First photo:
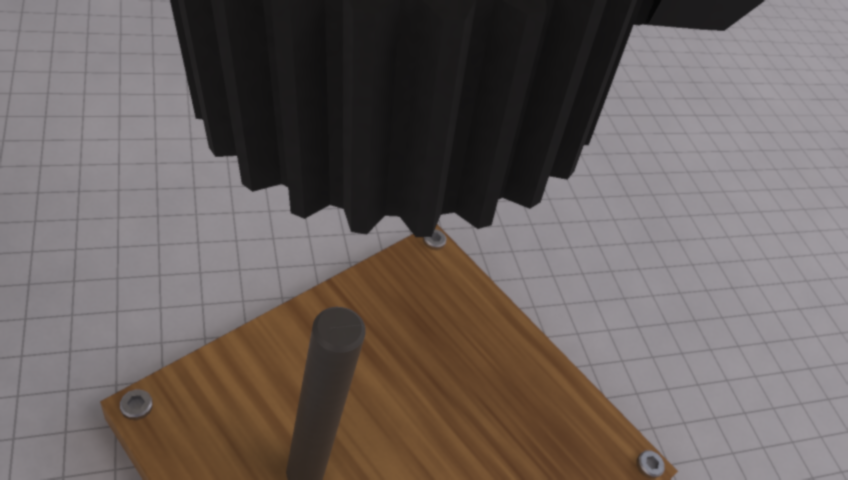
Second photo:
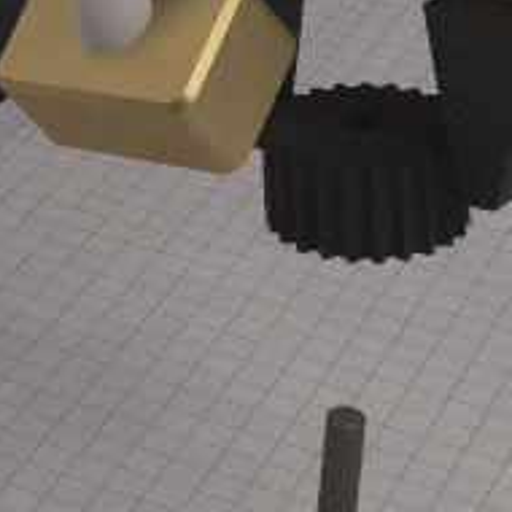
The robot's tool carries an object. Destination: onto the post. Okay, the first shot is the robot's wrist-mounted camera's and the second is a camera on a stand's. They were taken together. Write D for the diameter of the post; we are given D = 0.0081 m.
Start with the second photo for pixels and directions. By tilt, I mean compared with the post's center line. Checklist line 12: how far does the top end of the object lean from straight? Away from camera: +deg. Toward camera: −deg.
3°

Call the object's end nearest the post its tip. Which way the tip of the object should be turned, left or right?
It should be turned to the left.

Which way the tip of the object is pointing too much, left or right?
It points too much to the right.

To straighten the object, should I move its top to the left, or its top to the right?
Top to the right
